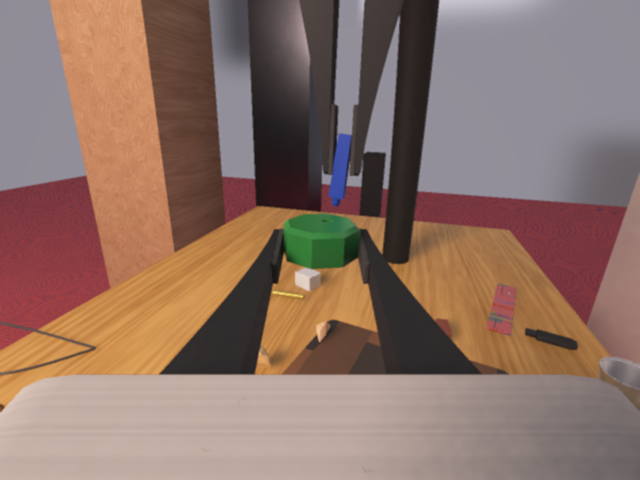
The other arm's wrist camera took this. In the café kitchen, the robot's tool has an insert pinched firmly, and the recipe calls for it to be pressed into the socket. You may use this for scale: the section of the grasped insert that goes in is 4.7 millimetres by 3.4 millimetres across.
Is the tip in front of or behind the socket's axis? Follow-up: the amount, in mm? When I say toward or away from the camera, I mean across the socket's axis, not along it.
23.4 mm behind
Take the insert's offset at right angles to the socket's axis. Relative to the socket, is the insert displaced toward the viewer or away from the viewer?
Away from the viewer
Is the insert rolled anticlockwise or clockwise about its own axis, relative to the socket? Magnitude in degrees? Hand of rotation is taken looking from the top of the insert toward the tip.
Hard to tell from this view: probably between 23° clockwise and 31° anticlockwise. I'd look again from closer, or from another side.
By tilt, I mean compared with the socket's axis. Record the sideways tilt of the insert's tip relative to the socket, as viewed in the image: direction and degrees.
Left, 6°
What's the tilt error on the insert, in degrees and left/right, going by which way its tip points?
6° left
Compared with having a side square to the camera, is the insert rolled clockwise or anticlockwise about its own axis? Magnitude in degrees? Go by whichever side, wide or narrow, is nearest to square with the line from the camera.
Unclear from this view: somewhere between 56° clockwise and 2° clockwise. A closer look or another angle would help.
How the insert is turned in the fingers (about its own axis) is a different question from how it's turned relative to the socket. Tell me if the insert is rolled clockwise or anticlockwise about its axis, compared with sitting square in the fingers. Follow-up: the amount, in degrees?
Can't tell exactly from this view: somewhere between 24° clockwise and 29° anticlockwise. A closer look or another angle would help.
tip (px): (335, 205)
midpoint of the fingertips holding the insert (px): (342, 174)
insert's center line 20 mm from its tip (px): (340, 168)
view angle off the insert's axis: 76°
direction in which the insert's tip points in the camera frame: [-0.13, 0.93, 0.34]
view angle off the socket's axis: 73°
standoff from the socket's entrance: 1.6 mm
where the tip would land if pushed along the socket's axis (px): (335, 208)
